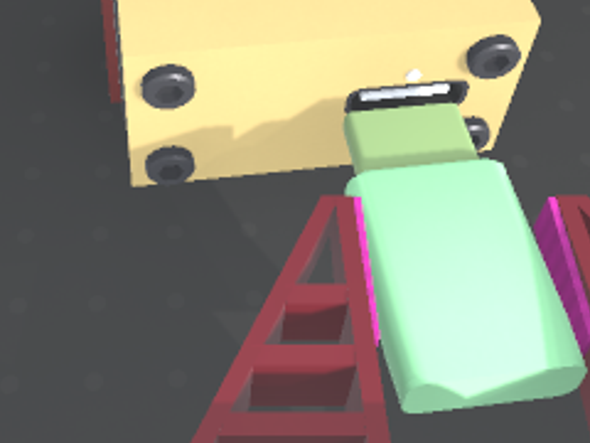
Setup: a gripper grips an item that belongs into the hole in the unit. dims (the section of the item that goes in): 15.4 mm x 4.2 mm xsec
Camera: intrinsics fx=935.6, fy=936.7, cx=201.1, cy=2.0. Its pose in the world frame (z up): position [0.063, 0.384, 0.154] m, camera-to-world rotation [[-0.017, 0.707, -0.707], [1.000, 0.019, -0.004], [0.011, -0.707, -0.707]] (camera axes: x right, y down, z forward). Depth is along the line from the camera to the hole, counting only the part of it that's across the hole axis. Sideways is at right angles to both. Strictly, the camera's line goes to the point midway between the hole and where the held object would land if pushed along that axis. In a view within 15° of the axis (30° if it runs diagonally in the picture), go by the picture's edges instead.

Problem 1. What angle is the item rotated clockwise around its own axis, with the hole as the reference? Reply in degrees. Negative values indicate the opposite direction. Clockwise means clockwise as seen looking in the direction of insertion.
-1
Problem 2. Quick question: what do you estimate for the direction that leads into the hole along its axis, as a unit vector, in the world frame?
[-0.99, -0.14, 0.00]
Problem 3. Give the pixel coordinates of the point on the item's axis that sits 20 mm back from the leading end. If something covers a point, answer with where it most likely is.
(445, 248)
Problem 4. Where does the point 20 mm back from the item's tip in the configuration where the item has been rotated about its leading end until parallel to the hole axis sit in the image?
(446, 249)
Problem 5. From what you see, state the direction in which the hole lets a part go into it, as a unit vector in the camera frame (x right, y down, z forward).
[-0.13, -0.70, 0.70]
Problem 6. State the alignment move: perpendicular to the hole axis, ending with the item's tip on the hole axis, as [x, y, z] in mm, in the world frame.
[-0.4, 2.6, -2.0]
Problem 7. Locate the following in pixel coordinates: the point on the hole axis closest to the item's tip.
(415, 123)
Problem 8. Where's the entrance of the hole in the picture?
(406, 98)
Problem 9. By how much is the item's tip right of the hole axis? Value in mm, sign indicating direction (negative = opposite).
-1.7
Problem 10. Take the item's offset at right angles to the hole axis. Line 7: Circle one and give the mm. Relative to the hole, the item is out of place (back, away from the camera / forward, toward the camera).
Forward, toward the camera, 2.8 mm
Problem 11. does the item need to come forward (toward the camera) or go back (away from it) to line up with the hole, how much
back, 2.8 mm
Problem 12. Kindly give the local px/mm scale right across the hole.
7.4
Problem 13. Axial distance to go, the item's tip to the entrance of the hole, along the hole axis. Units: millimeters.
4.4 mm
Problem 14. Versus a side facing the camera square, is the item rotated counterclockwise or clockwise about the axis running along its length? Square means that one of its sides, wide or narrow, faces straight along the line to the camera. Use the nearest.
Clockwise
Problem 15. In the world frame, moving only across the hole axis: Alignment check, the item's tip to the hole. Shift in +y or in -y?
+y
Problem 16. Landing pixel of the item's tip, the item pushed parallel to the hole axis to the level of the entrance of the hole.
(390, 90)
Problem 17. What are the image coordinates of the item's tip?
(399, 116)
